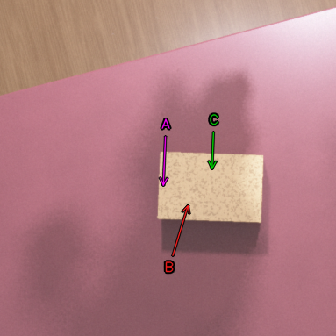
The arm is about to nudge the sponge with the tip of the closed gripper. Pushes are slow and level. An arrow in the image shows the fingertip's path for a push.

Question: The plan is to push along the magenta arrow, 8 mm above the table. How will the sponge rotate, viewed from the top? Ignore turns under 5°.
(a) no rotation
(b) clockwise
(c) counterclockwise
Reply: c

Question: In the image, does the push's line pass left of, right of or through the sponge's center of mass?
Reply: Left of it

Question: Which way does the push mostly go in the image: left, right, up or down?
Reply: down
